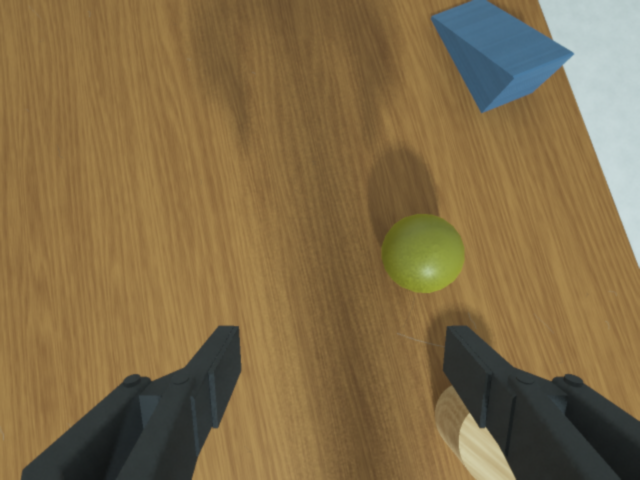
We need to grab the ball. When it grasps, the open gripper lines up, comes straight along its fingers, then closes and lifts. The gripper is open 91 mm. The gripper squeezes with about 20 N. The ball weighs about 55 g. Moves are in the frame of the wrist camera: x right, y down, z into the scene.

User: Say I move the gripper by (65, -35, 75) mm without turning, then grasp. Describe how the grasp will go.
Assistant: It's held firmly, and lifts cleanly.
